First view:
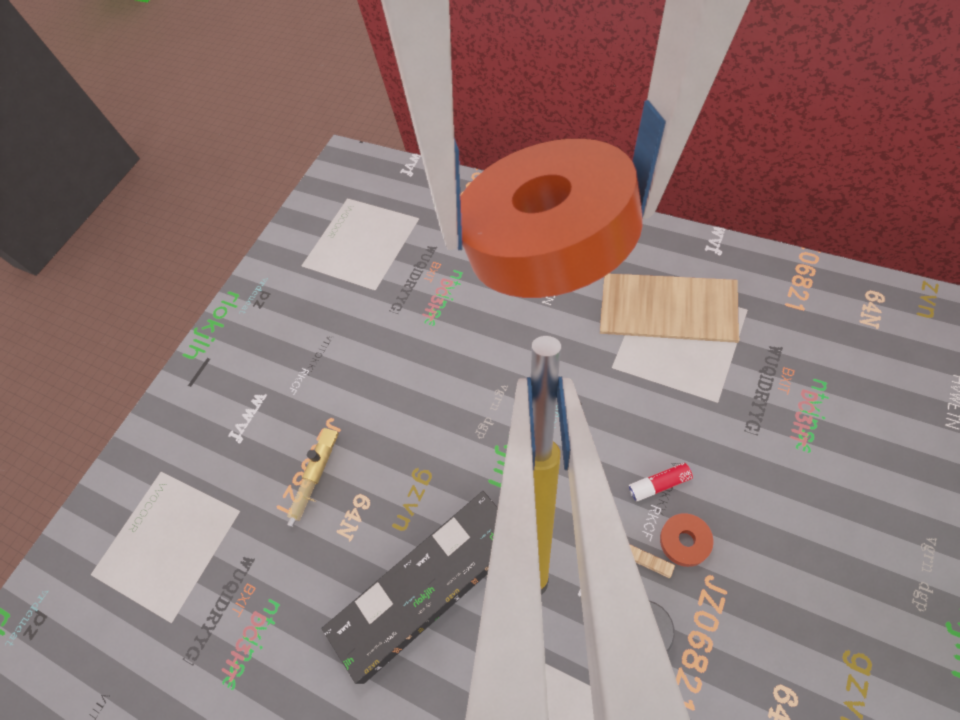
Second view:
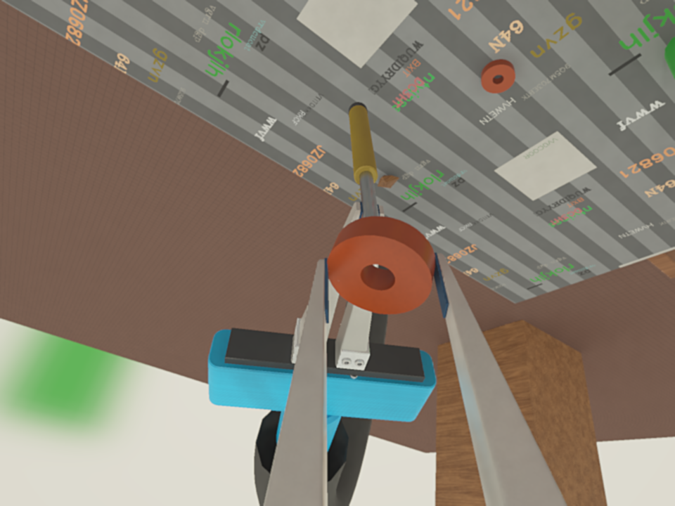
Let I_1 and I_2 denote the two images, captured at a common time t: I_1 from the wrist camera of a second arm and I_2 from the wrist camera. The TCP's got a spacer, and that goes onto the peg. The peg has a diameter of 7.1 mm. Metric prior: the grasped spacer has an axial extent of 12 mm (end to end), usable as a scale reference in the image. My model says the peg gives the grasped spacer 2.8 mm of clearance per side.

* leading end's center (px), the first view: (553, 236)
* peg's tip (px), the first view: (546, 345)
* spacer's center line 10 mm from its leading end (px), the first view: (543, 199)
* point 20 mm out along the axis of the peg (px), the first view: (550, 280)
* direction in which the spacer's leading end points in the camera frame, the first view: [0.30, 0.62, 0.72]
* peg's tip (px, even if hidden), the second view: (372, 227)
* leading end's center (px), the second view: (383, 257)
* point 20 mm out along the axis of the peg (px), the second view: (376, 257)
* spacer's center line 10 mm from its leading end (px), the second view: (378, 274)
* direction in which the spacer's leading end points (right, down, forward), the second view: [0.27, -0.64, 0.72]
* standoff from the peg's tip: 2.72 cm
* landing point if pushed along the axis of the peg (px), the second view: (377, 215)
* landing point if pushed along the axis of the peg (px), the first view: (547, 327)

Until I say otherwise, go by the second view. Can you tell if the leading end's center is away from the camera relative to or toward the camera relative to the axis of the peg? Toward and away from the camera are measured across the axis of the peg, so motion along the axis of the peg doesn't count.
toward

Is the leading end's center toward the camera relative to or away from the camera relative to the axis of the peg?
toward

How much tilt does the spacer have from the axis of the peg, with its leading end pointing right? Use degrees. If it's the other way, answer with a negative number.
16
